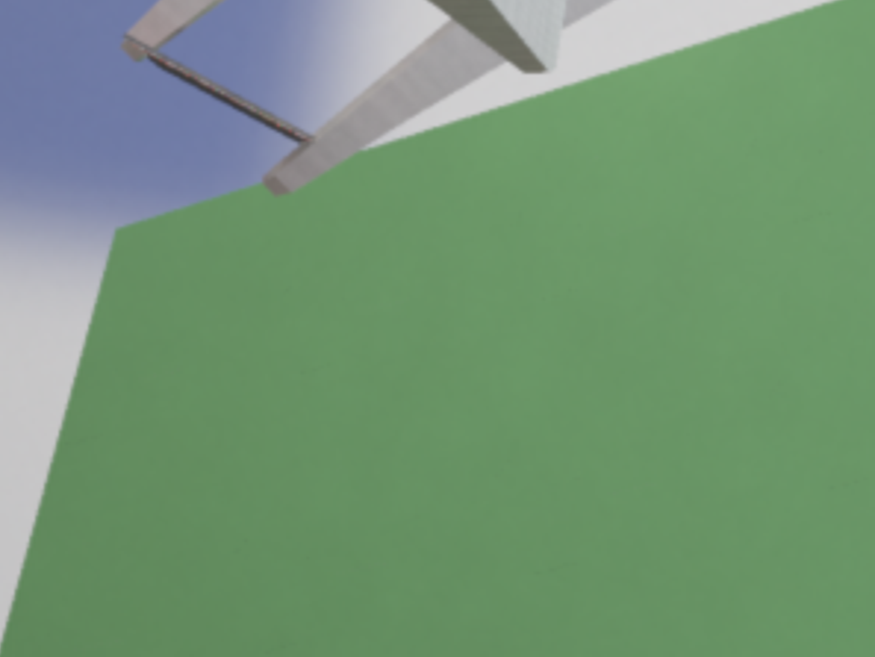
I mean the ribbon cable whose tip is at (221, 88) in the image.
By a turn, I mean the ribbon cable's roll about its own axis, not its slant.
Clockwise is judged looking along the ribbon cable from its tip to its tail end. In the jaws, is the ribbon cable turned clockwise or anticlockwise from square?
Anticlockwise
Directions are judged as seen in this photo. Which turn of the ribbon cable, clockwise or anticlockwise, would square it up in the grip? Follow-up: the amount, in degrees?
Clockwise, 15°
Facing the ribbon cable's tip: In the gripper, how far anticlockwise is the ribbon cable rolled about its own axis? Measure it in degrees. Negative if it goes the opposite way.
15
